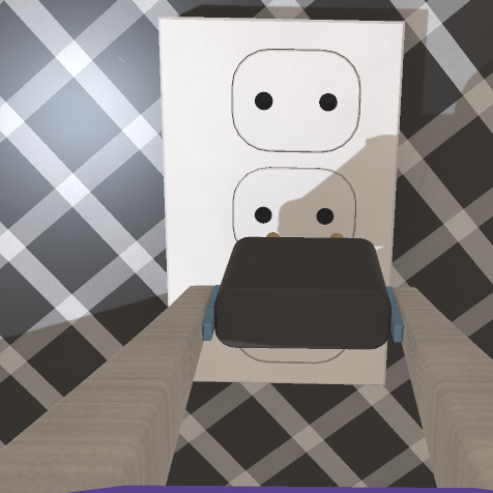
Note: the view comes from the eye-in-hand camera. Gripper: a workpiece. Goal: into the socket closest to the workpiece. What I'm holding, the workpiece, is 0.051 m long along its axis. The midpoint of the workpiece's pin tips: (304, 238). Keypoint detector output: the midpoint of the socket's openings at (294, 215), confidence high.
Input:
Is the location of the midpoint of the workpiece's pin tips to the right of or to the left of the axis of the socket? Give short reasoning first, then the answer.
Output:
Tip at (304, 238), socket at (294, 215)
Gap along the axis ≈ 6.2 mm
Pushed straight in, it lands at (304, 231)
Its miss has a component of 11.4 px to the right
Scale that way ≈ 3.24 px/mm
Offset = 11.4 / 3.24 = 3.5 mm
So: right
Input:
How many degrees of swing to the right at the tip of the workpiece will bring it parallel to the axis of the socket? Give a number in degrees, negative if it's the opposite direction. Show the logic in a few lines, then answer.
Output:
Tip at (304, 238)
50 mm back along its center line: (302, 318)
If it were straight, that would be at (303, 318)
The difference has a component of 1.1 px to the left
At about 4.57 px/mm, that's 1.1 / 4.57 = 0.2 mm
Its tail end leans asin(0.2 / 50) = 0° that way
So: 0
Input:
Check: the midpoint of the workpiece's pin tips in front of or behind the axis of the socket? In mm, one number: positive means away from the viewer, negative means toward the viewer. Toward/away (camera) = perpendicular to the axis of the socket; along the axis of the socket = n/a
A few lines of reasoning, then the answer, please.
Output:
Tip at (304, 238), socket at (294, 215)
Gap along the axis ≈ 6.2 mm
Pushed straight in, it lands at (304, 231)
Its miss has a component of 15.5 px away from the viewer
Scale that way ≈ 3.08 px/mm
Offset = 15.5 / 3.08 = 5.0 mm
So: 5.0
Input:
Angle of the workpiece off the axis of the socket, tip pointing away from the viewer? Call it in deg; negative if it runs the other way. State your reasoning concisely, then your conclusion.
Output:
If it were straight, the workpiece would be seen about 20° from end-on
It's seen about 20° from end-on
Its tail end leans 20 - 20 = 0°
So: 0
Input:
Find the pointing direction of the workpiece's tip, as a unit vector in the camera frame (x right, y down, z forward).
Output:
[0.01, -0.22, 0.97]
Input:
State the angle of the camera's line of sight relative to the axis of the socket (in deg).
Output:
18°
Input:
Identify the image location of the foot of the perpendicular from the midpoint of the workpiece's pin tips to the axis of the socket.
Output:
(293, 222)
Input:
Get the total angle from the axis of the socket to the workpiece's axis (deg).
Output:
0°
